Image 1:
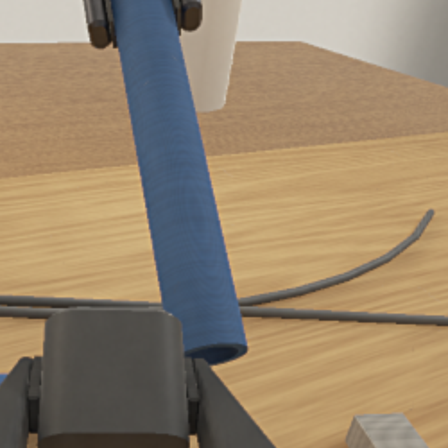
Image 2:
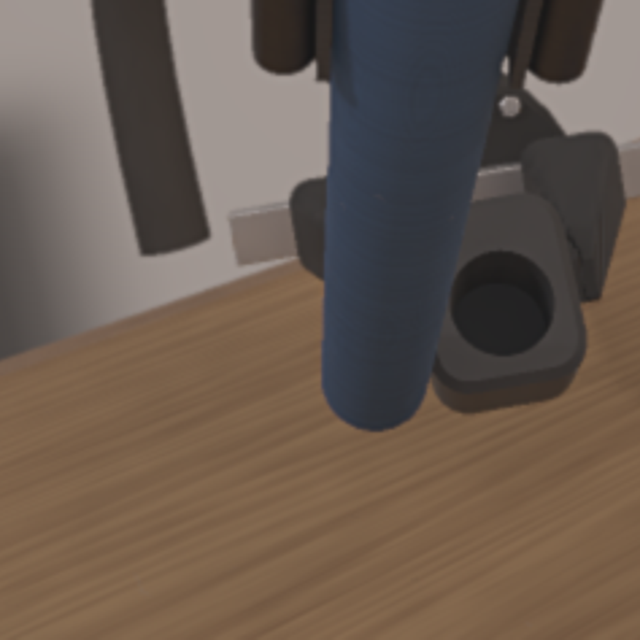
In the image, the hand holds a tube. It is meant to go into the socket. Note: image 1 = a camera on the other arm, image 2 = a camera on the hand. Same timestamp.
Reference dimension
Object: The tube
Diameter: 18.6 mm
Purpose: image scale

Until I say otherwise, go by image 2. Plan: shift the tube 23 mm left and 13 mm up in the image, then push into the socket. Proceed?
Not yet. That move goes the wrong way. Swing the tube's back end 5.9° left and 9.8° down in the image, pivoting on its tip. Move the tube 23 mm right and 13 mm up in the image. Then guide it straight in.
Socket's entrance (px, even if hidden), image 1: (110, 348)
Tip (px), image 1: (210, 356)
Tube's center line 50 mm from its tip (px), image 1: (175, 181)
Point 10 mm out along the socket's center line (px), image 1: (110, 310)
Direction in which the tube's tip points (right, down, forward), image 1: [0.13, 0.91, -0.39]
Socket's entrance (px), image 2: (502, 302)
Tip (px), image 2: (374, 377)
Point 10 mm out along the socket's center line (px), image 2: (503, 289)
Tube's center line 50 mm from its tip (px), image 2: (390, 256)
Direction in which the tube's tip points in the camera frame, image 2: [-0.05, 0.59, 0.81]
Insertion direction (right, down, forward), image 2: [0.05, 0.44, 0.90]
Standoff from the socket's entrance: 3 mm
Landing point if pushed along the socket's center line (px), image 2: (375, 380)
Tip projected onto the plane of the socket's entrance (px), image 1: (211, 367)
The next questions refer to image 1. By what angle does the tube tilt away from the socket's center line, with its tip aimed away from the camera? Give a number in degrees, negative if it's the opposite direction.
9.6
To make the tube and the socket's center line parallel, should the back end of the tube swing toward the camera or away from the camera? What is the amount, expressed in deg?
Away, 9.6°
